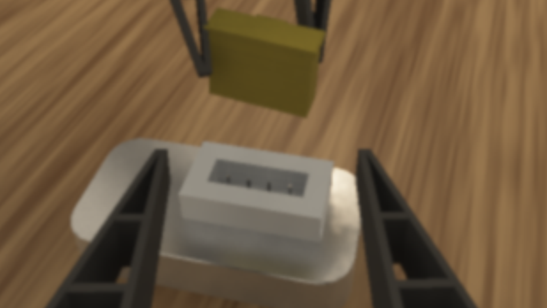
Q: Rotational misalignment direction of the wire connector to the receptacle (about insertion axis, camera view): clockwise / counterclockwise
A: clockwise

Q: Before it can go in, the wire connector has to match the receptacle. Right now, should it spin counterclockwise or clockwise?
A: counterclockwise

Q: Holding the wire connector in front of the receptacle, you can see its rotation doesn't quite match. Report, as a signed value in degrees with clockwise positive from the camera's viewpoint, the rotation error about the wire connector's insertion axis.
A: +5 degrees

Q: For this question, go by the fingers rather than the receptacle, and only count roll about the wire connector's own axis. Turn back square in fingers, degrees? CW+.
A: -29°

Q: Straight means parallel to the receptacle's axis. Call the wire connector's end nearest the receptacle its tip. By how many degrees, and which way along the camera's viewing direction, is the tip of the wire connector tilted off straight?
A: 3° away from the camera

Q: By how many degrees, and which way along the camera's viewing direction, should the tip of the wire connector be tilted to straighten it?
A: 3° toward the camera

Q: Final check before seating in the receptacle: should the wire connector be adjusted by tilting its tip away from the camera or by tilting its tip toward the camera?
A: It should be adjusted by tilting its tip 3° toward the camera.

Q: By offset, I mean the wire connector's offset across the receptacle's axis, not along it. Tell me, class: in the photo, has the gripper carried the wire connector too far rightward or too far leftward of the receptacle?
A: It has carried it too far rightward.

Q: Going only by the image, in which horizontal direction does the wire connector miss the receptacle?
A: Rightward

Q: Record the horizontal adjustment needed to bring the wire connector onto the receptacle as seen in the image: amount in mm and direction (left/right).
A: 2 mm left

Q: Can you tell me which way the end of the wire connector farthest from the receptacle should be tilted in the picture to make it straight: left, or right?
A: Left

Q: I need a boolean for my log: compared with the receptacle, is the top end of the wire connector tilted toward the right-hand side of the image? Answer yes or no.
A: yes

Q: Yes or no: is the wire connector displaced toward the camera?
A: No
